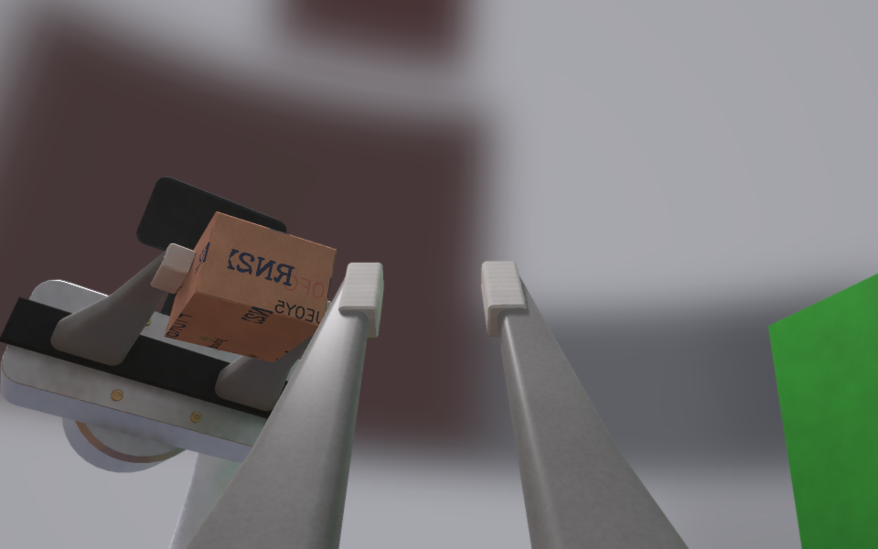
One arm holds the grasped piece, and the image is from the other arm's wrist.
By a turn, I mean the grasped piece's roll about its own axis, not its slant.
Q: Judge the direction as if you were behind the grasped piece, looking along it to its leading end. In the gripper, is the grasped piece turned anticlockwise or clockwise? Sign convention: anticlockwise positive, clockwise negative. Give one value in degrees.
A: -4
